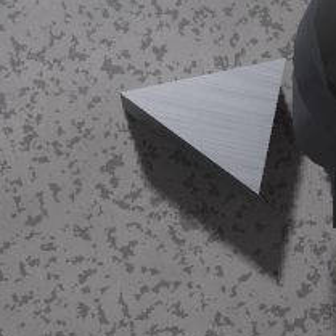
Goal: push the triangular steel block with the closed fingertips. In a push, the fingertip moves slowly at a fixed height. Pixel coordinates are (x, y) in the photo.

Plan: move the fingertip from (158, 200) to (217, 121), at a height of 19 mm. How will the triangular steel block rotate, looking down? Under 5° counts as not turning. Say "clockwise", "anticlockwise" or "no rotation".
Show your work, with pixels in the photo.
In the photo, it goes mostly up.
The center of mass is at (219, 121).
The push's line passes through the center of mass.
Pushing up, through the center of mass, slides it with almost no turn.
Answer: no rotation
